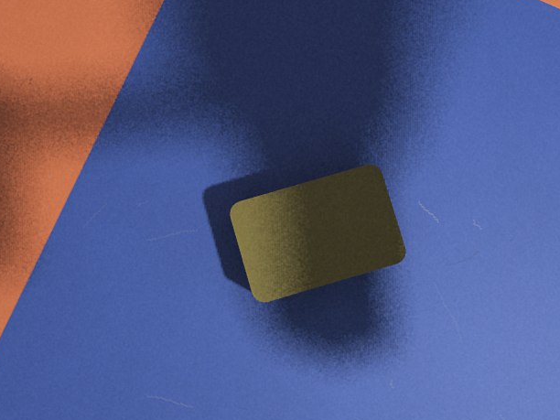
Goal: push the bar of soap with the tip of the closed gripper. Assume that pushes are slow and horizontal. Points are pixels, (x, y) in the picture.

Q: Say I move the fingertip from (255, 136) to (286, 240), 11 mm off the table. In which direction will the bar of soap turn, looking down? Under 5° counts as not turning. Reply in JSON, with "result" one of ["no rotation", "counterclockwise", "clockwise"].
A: {"result": "counterclockwise"}
